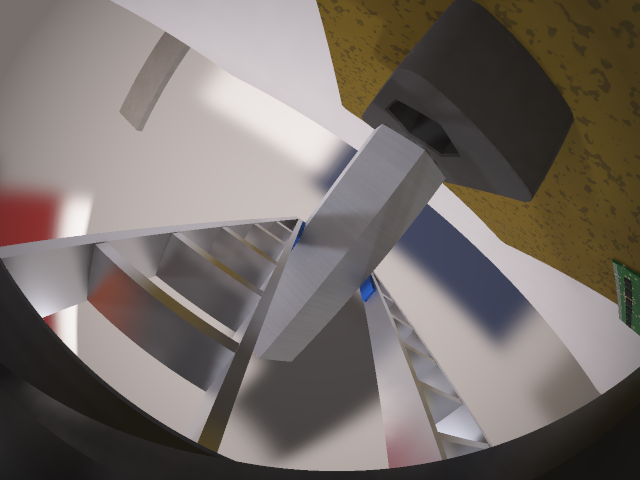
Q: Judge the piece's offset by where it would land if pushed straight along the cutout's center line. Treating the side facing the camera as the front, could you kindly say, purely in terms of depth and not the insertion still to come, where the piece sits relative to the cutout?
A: In front of it
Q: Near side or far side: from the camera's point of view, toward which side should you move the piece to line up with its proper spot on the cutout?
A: Far side
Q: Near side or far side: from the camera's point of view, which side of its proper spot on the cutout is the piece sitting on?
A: Near side
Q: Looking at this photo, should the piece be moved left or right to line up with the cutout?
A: It should be moved left.
